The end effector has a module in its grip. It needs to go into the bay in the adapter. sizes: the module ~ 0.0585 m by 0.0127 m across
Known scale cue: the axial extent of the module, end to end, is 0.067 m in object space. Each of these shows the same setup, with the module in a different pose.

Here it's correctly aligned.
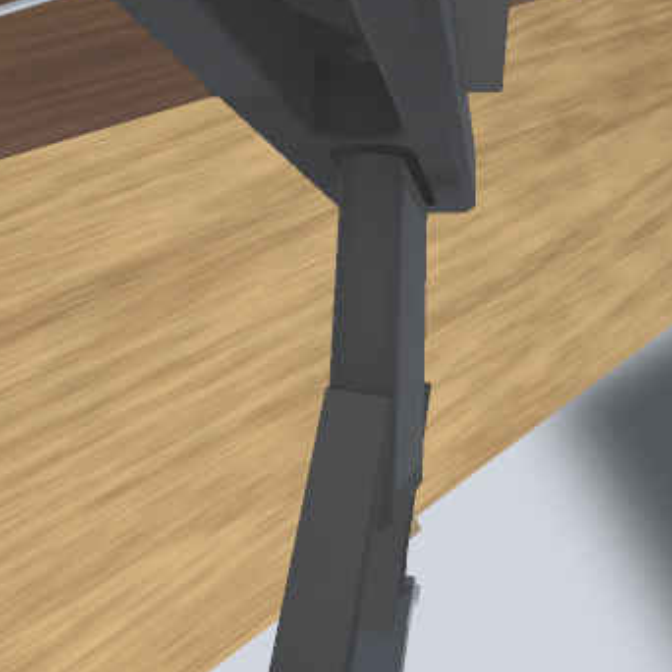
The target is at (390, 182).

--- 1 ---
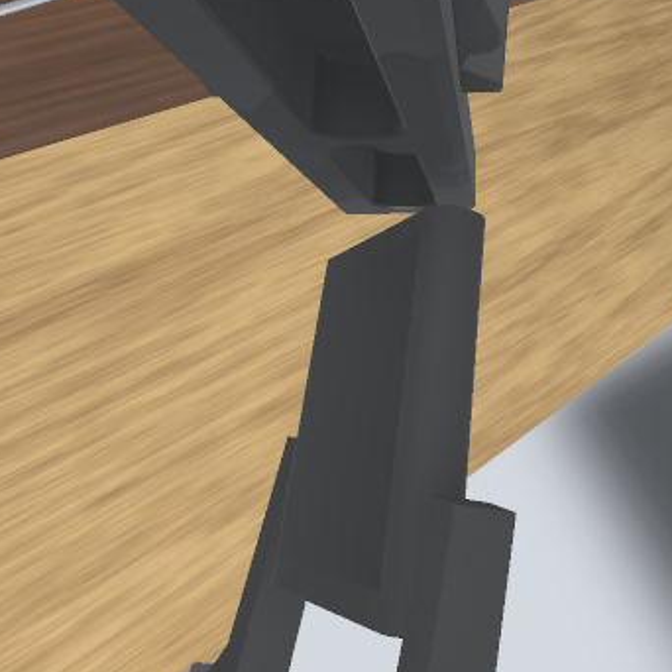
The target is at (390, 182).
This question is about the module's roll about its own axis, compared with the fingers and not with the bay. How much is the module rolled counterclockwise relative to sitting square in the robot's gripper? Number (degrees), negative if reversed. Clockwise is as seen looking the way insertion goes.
+1
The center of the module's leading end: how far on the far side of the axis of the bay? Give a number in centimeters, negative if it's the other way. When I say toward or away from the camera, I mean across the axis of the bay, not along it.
-0.82
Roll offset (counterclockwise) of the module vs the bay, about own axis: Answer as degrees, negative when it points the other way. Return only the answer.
-35

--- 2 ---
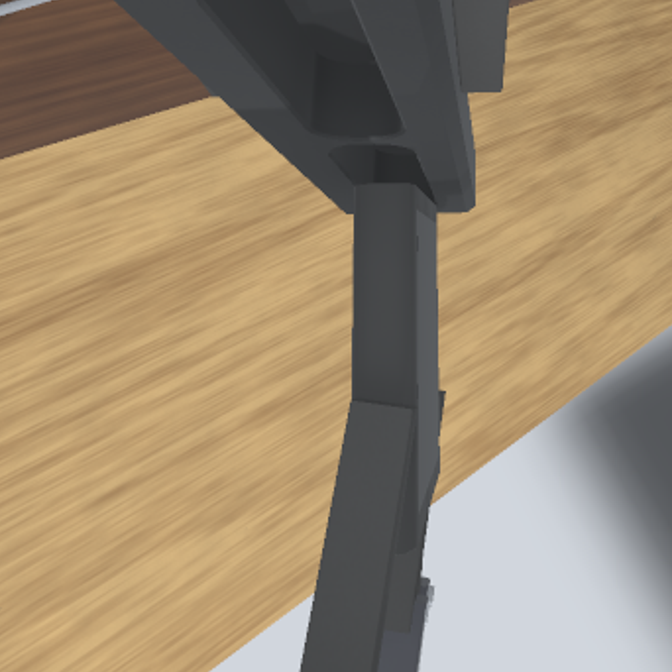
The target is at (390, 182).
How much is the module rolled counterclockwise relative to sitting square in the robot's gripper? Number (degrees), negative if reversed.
0
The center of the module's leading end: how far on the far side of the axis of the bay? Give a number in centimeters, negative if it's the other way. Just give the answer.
+0.04
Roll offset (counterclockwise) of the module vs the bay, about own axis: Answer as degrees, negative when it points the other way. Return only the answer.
0

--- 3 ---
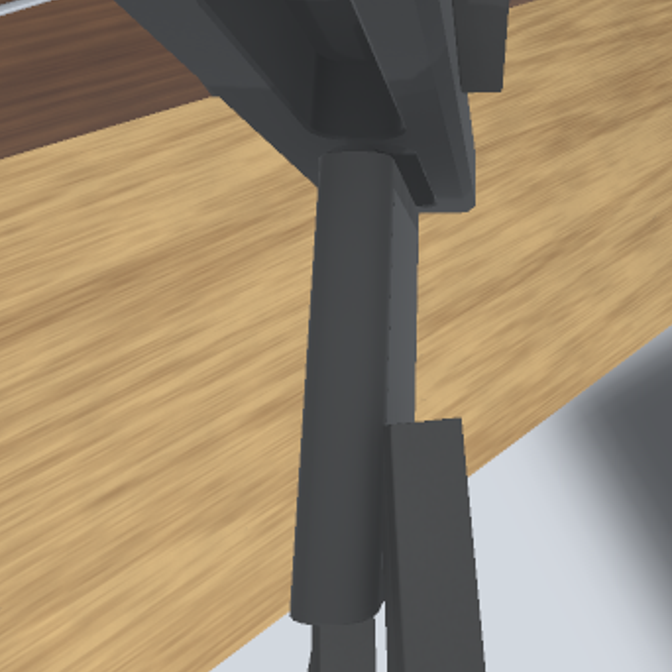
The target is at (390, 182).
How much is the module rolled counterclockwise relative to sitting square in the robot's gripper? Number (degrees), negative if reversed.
+22
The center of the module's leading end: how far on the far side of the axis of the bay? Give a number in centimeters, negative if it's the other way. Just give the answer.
-2.32
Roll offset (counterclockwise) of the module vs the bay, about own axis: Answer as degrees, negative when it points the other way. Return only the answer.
-1

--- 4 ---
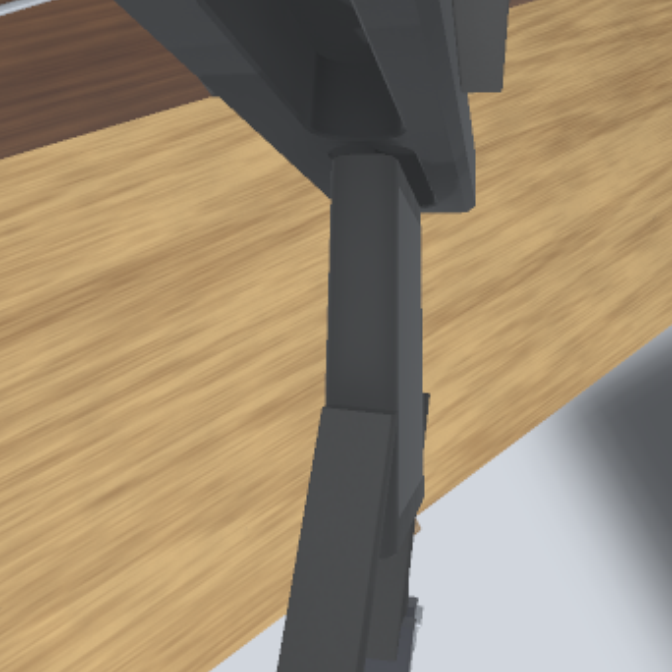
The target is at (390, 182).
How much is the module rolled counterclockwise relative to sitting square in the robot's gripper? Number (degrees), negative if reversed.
0
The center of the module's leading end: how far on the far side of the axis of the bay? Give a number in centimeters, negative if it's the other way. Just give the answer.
-0.82
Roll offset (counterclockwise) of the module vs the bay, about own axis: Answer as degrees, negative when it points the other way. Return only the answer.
-1

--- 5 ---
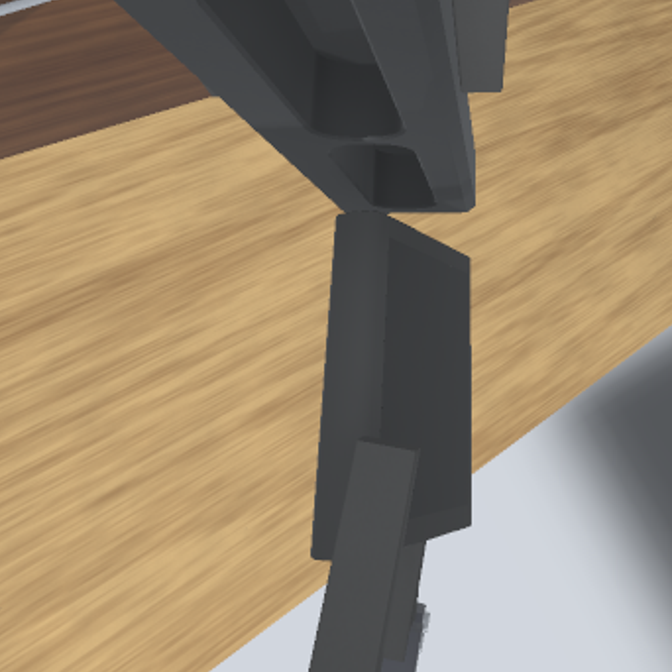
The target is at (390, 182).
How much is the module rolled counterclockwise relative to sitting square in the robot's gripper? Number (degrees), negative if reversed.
+20
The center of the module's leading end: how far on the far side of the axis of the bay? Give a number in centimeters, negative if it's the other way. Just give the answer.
+1.80
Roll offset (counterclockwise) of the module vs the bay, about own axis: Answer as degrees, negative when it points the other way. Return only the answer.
+20

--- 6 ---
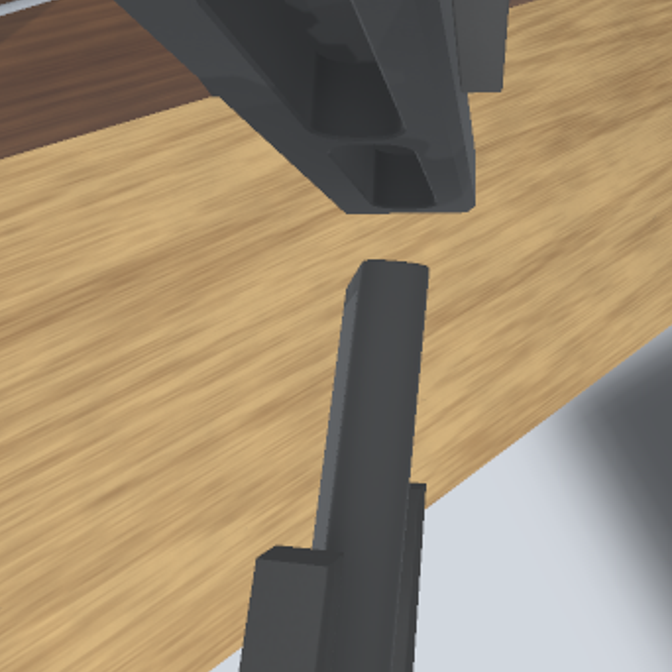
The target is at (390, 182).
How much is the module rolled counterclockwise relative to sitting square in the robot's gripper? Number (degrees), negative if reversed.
-21
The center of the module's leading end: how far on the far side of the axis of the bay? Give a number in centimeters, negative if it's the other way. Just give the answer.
-0.86
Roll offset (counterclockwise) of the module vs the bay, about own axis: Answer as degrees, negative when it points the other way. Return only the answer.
-15
